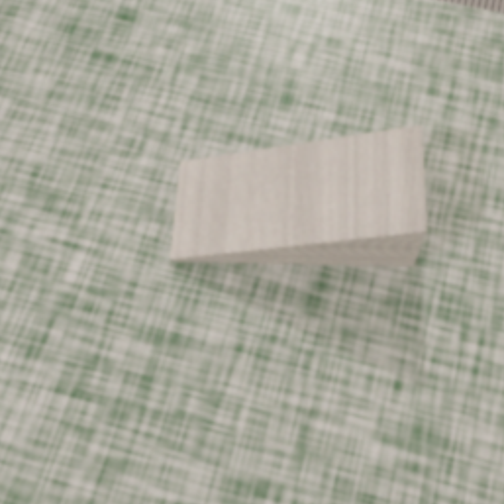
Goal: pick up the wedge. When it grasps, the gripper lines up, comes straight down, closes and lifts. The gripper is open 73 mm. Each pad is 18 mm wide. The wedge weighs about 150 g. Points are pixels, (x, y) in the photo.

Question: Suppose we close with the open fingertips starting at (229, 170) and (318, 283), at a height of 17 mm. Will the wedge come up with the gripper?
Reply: No.
